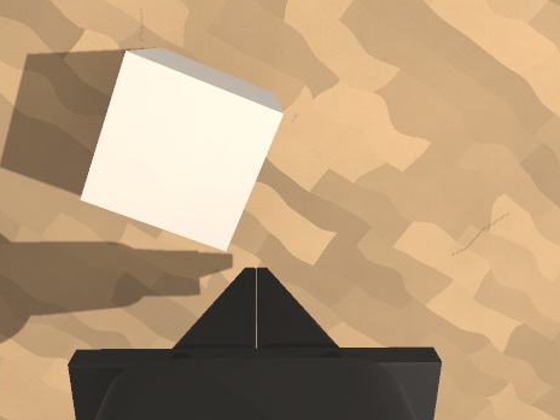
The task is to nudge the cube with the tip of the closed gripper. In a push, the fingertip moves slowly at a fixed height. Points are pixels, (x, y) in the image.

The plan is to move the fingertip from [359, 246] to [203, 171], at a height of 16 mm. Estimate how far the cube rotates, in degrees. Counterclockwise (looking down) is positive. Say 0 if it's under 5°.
-32

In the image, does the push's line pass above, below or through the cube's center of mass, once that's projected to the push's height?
Below it

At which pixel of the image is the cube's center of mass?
[190, 140]

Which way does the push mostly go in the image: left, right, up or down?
left
